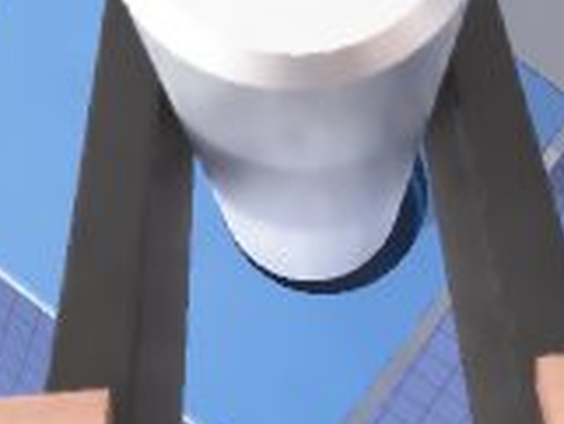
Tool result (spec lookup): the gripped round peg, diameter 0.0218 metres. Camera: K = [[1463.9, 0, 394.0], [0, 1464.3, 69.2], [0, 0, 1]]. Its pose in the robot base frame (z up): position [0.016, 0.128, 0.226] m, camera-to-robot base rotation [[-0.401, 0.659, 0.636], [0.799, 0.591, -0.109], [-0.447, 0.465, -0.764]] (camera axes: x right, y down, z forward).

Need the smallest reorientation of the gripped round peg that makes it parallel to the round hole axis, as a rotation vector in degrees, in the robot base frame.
[0, 0, 0]

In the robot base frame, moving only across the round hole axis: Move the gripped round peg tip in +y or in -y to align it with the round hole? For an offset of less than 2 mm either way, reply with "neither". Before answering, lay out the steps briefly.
Move right ≈ 1.7 mm, along [-0.36, 0.80, -0.48]
Move down in the image ≈ -0.6 mm, along [0.49, 0.60, 0.64]
y: 1.7 × 0.8 + -0.6 × 0.6 = 1.0 mm
Answer: neither

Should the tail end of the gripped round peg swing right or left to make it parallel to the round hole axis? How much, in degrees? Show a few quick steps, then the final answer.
Tip at (311, 194)
50 mm back along its center line: (306, 107)
If it were straight, that would be at (306, 107)
The difference has a component of 0.0 px left
At about 10.99 px/mm, that's 0.0 / 10.99 = 0.0 mm
Its tail end leans asin(0.0 / 50) = 0° that way
Answer: 0°

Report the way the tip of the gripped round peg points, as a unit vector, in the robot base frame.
[0.79, 0.00, -0.61]

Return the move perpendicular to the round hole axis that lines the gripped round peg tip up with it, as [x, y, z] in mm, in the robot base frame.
[-0.9, 1.0, -1.2]

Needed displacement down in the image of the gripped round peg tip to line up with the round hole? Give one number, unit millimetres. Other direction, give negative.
-0.6
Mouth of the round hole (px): (325, 191)
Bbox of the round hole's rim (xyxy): [222, 91, 427, 294]
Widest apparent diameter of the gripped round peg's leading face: 149 px
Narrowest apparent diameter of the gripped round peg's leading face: 147 px
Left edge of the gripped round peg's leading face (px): (236, 193)
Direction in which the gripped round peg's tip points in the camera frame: [-0.05, 0.24, 0.97]
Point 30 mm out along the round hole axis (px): (325, 145)
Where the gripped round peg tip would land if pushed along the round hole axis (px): (311, 195)
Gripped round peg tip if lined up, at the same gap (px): (325, 189)
